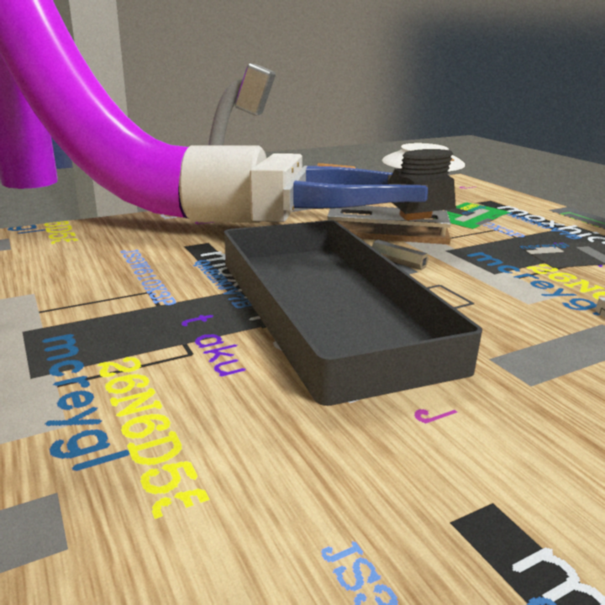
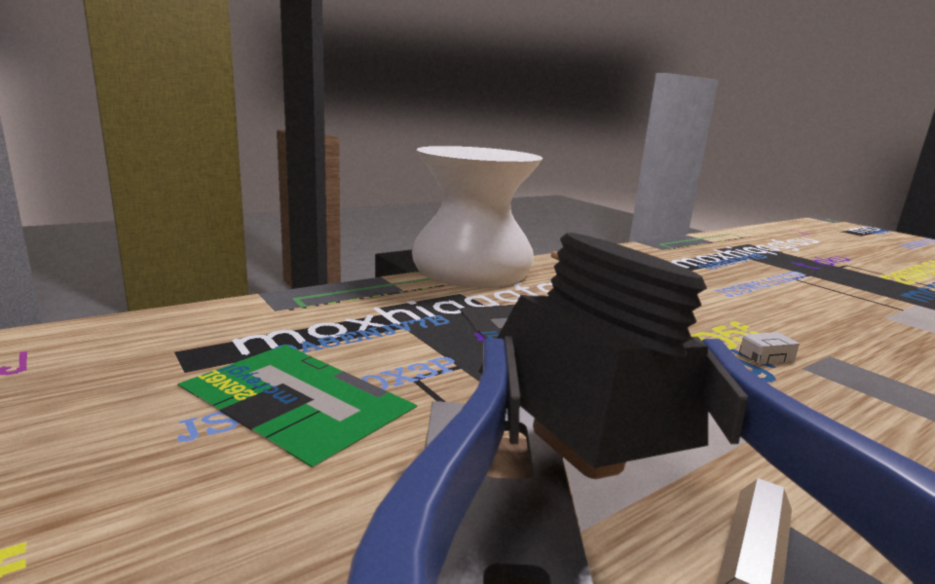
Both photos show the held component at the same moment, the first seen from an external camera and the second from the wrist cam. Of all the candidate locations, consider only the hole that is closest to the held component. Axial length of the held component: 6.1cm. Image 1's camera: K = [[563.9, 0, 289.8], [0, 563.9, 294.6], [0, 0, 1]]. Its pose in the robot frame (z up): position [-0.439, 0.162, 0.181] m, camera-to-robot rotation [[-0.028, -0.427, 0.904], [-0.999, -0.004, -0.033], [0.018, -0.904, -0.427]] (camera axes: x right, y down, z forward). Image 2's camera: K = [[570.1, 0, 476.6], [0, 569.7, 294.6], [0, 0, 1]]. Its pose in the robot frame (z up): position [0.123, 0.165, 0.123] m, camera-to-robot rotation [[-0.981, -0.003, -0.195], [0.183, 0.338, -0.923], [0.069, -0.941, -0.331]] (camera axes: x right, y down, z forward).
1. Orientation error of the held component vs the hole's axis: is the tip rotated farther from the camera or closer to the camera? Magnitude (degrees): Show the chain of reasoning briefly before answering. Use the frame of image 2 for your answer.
If it were straight, the held component would be seen about 57° from end-on
It's seen about 63° from end-on
Its top leans 63 - 57 = 6° farther from the camera, so its tip points closer to the camera
Answer: Closer, 6°

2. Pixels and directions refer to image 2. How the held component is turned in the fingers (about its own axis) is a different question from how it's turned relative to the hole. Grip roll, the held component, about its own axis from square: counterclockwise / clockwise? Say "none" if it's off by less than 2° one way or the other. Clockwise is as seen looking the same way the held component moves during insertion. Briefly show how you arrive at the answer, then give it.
Across its tip, its midline runs from (546, 426) to (607, 477)
Square in the fingers, that would run from (567, 427) to (583, 476)
So it's rolled about 31° counterclockwise
Answer: Counterclockwise

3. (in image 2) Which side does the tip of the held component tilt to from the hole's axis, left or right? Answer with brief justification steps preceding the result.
Tip at (575, 450)
50 mm back along its center line: (617, 290)
If it were straight, that would be at (598, 291)
The difference has a component of 19.9 px right
At about 3.76 px/mm, that's 19.9 / 3.76 = 5.3 mm
Its top leans asin(5.3 / 50) = 6° that way, so its tip points left
Answer: Left

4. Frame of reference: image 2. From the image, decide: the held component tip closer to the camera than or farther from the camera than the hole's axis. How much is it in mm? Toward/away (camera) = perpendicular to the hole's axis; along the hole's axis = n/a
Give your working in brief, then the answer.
Image 2: tip at (575, 450), hole at (505, 447)
Image 1: tip at (415, 216), hole at (421, 216)
Let g be the gap along the axis, d the offset away from image 2's camera, and s the offset to the right in image 2
s ≈ 20.8 mm
In image 2 it looks 1.5 mm out along the axis: 0.83 g + 0.56 d - 0.04 s = 1.5
In image 1 it looks -5.9 mm across the axis (right is positive): 1.0 d - 0.09 s = -5.9
Solving: g = 5.5 mm, d = -4.0 mm
Answer: Closer, 4.0 mm

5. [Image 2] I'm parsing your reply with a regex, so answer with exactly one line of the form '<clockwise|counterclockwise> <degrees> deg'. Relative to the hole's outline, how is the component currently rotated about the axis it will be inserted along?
counterclockwise 31 deg

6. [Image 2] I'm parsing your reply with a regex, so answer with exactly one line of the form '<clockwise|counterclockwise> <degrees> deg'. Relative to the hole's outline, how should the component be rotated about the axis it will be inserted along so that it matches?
clockwise 31 deg
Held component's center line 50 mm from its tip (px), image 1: (426, 164)
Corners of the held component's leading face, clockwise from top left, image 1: (398, 214), (424, 211), (432, 217), (405, 220)
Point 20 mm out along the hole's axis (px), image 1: (424, 195)
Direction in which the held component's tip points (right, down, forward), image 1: [-0.07, 0.84, 0.54]
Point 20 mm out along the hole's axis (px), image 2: (511, 390)
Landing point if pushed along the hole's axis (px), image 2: (572, 465)
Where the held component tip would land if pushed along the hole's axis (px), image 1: (414, 221)
